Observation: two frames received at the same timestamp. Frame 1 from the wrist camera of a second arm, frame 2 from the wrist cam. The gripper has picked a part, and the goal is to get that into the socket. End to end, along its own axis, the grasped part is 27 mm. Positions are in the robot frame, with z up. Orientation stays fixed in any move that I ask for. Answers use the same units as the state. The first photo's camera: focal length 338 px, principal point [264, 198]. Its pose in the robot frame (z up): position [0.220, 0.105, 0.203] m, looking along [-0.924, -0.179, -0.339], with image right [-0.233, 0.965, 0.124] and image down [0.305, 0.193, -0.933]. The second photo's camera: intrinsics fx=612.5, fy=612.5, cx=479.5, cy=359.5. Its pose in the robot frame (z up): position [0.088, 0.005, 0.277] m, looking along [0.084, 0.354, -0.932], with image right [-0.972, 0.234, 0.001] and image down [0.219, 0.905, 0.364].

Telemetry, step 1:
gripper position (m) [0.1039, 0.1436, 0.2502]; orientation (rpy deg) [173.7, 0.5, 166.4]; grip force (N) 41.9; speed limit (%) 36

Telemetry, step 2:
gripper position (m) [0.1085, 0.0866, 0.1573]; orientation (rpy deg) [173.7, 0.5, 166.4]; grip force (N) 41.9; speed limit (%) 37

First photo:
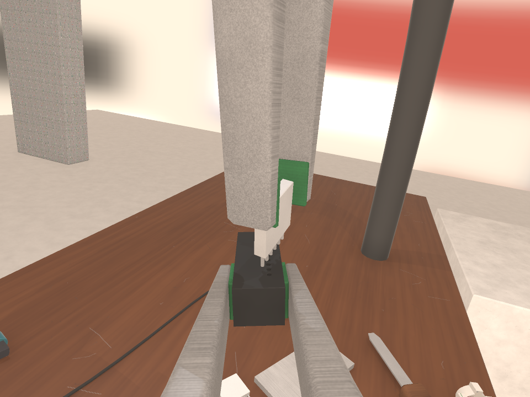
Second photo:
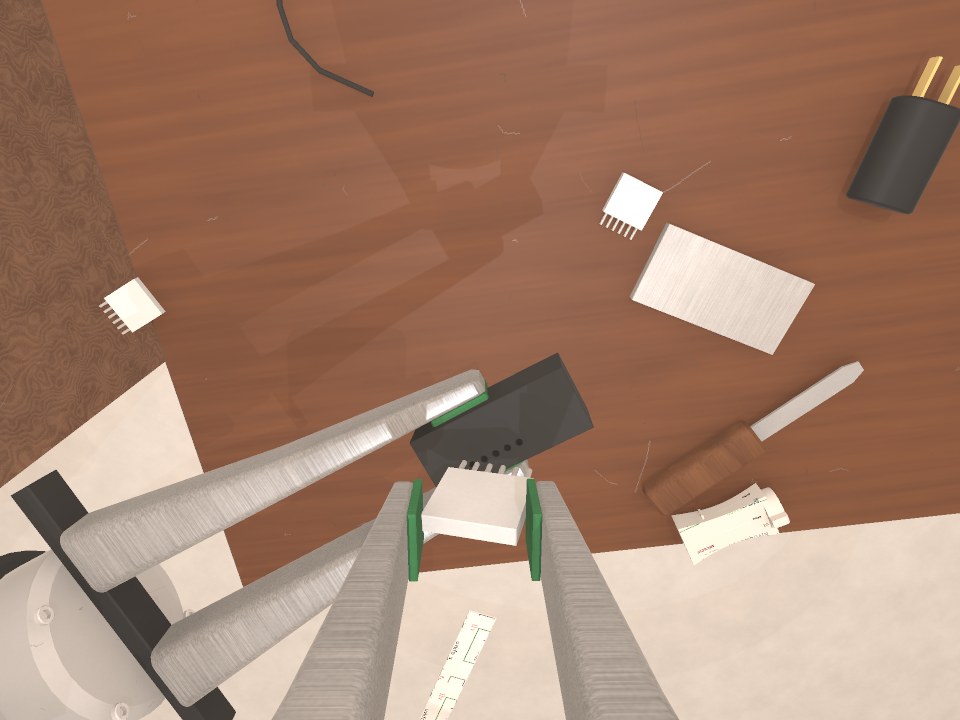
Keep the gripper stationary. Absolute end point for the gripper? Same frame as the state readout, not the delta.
[0.1085, 0.0866, 0.1573]

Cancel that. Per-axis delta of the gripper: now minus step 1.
[0.0046, -0.0570, -0.0929]

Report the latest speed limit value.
37%
